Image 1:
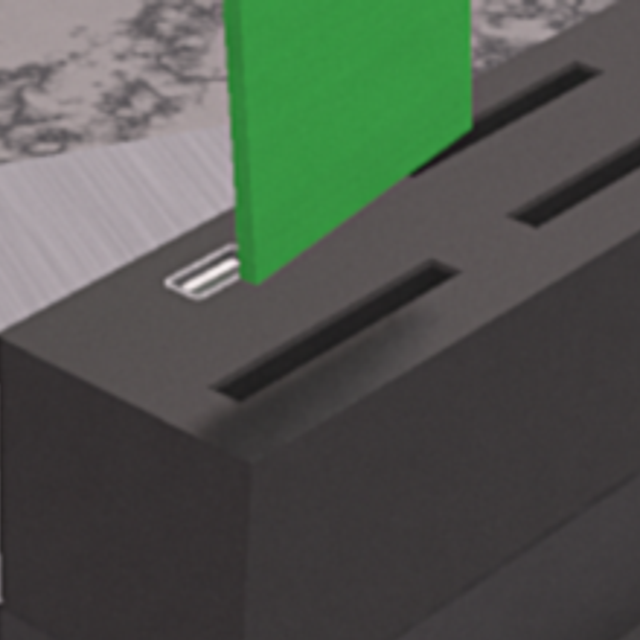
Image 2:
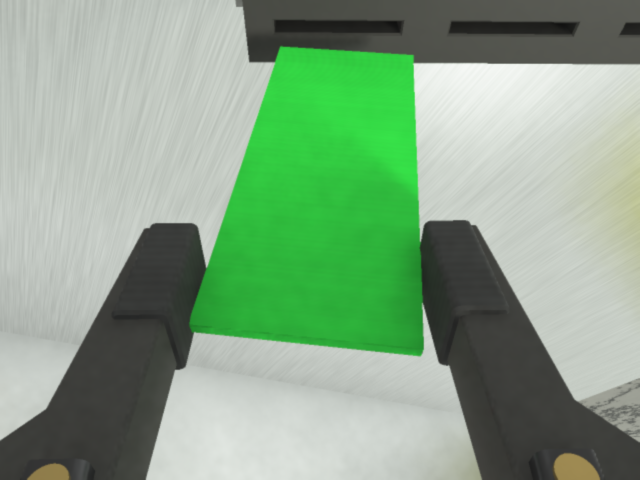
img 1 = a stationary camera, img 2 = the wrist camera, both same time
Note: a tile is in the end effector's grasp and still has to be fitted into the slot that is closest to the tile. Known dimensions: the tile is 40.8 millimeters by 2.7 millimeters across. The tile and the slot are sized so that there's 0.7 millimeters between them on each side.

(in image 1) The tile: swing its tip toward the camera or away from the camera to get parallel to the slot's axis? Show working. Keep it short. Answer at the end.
If it were straight, the tile would be seen about 62° from end-on
It's seen about 56° from end-on
Its back end leans 62 - 56 = 6° toward the camera, so its tip points away from the camera
Answer: toward

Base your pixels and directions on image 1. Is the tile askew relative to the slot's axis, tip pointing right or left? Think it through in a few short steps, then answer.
Tip at (357, 202)
20 mm back along its center line: (353, 58)
If it were straight, that would be at (368, 50)
The difference has a component of 14.2 px left
At about 8.58 px/mm, that's 14.2 / 8.58 = 1.7 mm
Its back end leans asin(1.7 / 20) = 5° that way, so its tip points right
Answer: right

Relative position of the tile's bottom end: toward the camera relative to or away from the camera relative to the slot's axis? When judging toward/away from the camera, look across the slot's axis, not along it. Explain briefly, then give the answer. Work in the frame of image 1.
Image 1: tip at (357, 202), slot at (338, 328)
Image 2: tip at (346, 54), slot at (337, 27)
Let g be the gap along the axis, d the offset away from image 1's camera, and s the offset to the right in image 1
s ≈ 1.3 mm
In image 1 it looks 15.2 mm out along the axis: 0.86 g + 0.51 d = 15.2
In image 2 it looks 1.8 mm across the axis (right is positive): 0.86 d + 0.51 s = 1.8
Solving: g = 16.9 mm, d = 1.3 mm
Answer: away

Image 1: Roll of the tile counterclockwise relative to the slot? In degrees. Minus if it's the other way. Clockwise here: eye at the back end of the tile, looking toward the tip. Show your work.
Across its tip, its midline runs from (348, 198) to (366, 205)
Matched to the slot, that would run from (348, 198) to (366, 206)
So it's rolled about 0°
Answer: 0
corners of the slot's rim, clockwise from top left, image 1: (213, 387), (431, 260), (457, 271), (239, 399)
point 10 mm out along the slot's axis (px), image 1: (343, 257)
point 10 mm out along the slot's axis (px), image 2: (339, 42)
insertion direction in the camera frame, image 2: [-0.02, -0.77, 0.63]
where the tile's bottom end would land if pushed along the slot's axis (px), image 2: (343, 28)
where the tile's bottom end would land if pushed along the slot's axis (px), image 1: (348, 323)
